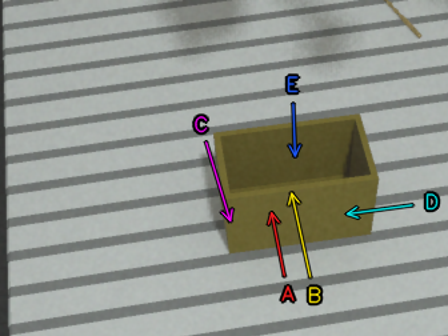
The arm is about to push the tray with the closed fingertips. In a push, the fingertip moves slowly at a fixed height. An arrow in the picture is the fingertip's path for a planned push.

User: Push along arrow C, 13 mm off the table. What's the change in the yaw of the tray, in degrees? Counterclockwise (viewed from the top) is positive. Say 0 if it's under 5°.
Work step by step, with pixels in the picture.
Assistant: The push goes from (206, 141) to (230, 220).
In the picture, it goes mostly down.
The center of mass is at (293, 188). Projected to the push's height, it's at (293, 199).
The push's line passes left of the center of mass.
Pushing down, left of the center of mass, turns it counterclockwise.
Answer: 36
